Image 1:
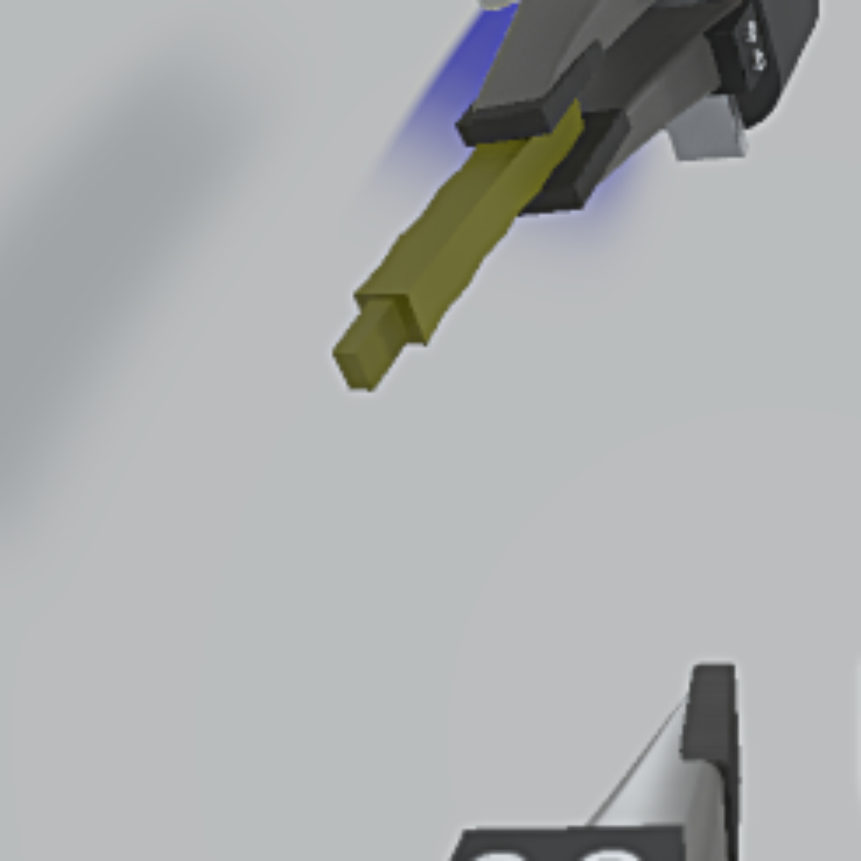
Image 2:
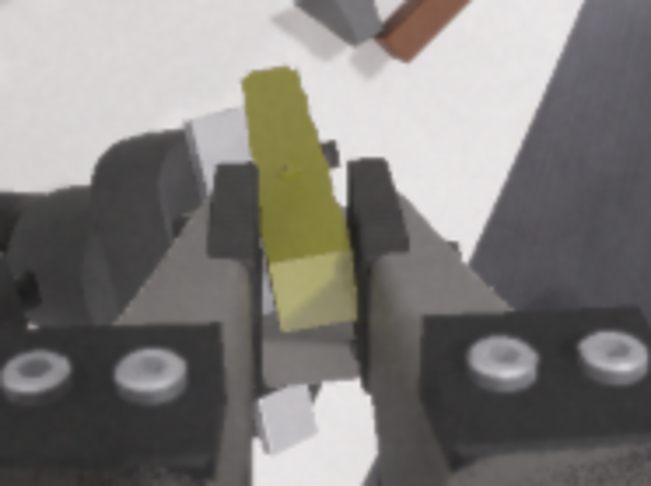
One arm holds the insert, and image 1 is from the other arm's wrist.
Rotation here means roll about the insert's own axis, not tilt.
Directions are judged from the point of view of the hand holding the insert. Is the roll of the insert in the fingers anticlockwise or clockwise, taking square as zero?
anticlockwise
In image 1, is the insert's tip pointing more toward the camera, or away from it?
toward
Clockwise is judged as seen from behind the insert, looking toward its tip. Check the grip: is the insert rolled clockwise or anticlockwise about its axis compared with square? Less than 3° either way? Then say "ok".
anticlockwise
